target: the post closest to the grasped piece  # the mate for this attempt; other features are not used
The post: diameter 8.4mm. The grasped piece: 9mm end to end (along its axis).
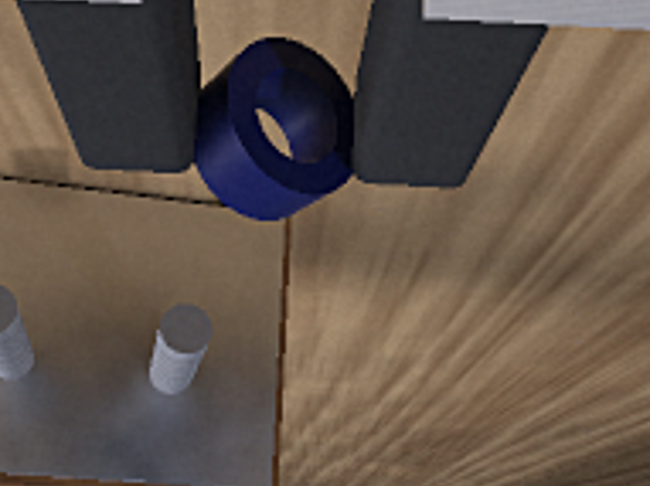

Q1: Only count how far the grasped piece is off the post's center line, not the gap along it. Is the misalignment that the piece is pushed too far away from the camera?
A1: Yes

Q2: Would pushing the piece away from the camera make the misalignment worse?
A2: Yes

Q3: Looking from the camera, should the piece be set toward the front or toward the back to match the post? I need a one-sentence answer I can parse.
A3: It should be set toward the front.

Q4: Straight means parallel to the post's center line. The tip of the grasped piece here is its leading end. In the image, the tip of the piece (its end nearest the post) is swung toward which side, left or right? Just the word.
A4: left

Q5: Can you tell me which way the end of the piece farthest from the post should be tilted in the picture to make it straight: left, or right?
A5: Left

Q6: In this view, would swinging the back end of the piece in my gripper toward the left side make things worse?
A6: No
